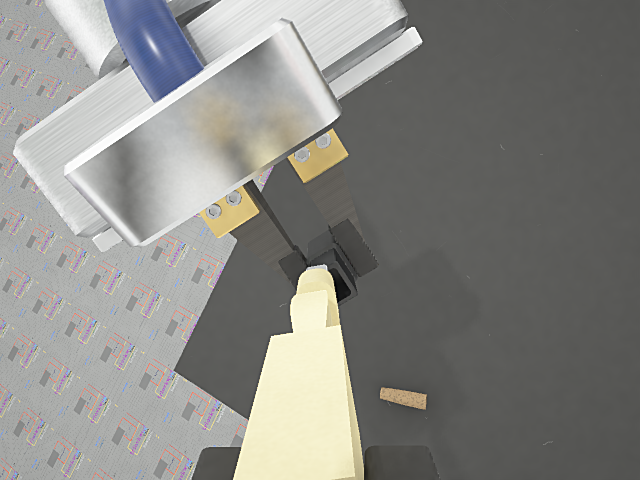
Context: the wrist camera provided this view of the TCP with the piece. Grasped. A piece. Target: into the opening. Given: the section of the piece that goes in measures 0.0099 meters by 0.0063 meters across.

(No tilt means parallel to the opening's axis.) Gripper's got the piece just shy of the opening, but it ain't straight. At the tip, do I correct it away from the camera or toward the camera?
Toward
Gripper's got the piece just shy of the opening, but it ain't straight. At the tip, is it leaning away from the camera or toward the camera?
Away
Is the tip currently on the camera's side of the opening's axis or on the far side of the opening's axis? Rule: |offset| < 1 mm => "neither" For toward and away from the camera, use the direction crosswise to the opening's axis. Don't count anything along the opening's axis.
Camera's side
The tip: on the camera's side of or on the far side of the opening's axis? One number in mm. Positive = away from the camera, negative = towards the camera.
-5.3
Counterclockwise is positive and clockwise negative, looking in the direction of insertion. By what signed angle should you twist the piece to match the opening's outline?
+22°
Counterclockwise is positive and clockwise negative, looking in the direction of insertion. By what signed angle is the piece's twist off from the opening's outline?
-22°
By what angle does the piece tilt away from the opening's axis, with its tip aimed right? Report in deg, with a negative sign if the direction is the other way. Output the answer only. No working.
1
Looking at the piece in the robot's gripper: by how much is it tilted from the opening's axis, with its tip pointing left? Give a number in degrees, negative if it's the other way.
-1
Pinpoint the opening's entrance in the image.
[334, 285]
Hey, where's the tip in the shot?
[319, 281]
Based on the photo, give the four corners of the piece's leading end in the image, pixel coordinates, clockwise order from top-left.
[306, 267], [326, 264], [331, 294], [311, 297]
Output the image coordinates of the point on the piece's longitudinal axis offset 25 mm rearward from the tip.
[318, 311]
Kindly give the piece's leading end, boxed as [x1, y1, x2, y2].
[306, 264, 331, 297]
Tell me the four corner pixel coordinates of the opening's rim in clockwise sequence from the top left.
[315, 278], [334, 266], [352, 293], [333, 305]
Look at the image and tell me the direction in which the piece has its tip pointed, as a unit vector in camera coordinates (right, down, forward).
[0.01, -0.20, 0.98]
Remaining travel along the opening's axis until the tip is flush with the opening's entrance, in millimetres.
9.6 mm
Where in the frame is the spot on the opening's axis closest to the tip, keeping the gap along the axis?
[335, 296]
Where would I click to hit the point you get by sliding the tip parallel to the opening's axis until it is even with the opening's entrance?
[318, 271]
